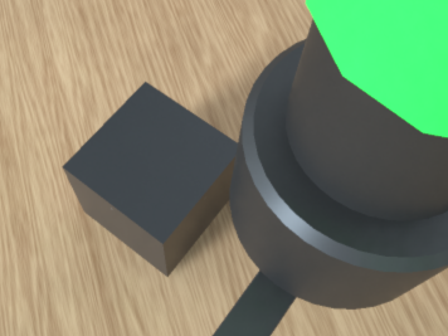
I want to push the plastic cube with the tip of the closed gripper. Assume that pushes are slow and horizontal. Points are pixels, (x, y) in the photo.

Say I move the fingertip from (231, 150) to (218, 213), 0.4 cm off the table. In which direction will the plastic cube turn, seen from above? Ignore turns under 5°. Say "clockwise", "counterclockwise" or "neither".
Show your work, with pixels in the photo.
In the photo, it goes mostly down.
The center of mass is at (156, 182). Projected to the push's height, it's at (159, 199).
The push's line passes right of the center of mass.
Pushing down, right of the center of mass, turns it clockwise.
Answer: clockwise
